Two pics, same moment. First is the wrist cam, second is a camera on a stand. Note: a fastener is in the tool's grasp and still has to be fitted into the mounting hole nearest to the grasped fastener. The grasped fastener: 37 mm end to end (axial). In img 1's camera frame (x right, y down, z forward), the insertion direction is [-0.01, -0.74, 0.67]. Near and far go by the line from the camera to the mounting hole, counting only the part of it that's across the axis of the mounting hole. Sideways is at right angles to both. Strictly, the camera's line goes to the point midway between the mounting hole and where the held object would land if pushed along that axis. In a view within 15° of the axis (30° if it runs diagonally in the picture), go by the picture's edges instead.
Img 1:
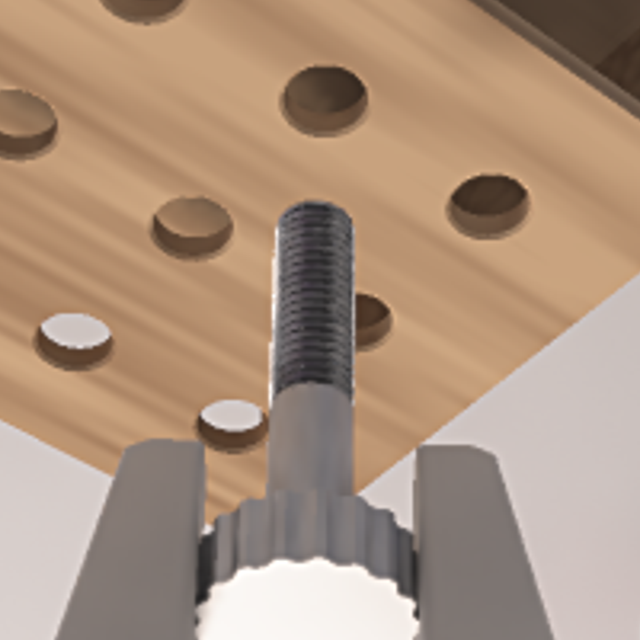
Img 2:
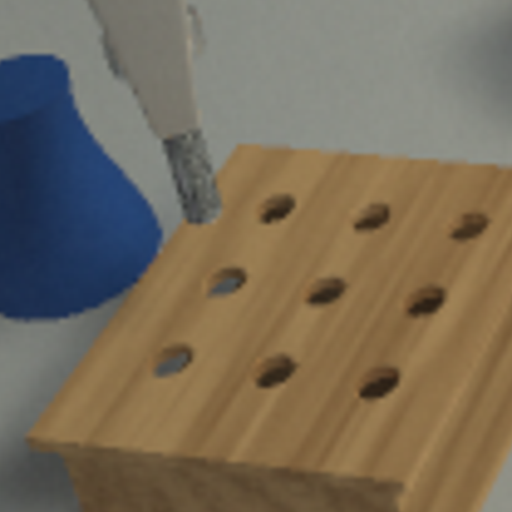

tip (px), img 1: x=315, y=227
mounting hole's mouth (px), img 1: x=325, y=101
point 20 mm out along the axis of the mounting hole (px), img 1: x=325, y=276
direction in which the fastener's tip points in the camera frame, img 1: [0.00, -0.74, 0.67]
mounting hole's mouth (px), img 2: x=224, y=280
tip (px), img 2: x=204, y=213
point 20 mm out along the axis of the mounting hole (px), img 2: x=194, y=184
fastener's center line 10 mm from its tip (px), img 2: x=190, y=164
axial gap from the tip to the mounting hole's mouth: 15 mm
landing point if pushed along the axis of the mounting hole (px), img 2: x=225, y=283
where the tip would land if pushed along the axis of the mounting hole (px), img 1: x=315, y=102
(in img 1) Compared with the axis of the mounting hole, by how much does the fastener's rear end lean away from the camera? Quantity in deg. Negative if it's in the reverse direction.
0
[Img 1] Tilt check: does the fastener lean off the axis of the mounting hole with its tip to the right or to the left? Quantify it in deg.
1° right
